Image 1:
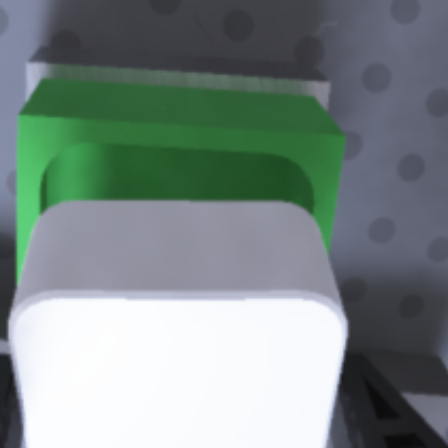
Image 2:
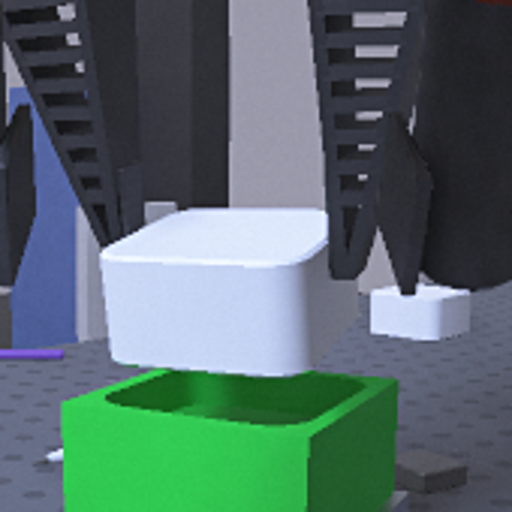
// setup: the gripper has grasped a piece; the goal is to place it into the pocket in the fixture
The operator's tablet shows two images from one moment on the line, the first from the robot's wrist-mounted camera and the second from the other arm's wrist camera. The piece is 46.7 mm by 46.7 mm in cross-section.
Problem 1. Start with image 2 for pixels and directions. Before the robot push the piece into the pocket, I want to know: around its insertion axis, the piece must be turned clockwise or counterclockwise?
Clockwise

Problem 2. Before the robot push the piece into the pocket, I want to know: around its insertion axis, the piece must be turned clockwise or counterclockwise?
Clockwise

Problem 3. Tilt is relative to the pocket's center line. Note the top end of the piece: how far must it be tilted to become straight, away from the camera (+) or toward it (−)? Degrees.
9°

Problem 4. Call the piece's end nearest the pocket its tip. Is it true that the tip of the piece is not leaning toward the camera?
Yes

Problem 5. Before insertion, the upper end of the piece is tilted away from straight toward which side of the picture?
Left

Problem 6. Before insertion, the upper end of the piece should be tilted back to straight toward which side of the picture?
Right

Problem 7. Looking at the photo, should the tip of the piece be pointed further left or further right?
It should be pointed further left.

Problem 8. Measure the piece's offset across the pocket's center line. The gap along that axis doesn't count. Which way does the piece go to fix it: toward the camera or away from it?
Away from the camera, 1 mm.

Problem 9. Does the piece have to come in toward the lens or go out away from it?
out

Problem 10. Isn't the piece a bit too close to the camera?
Yes
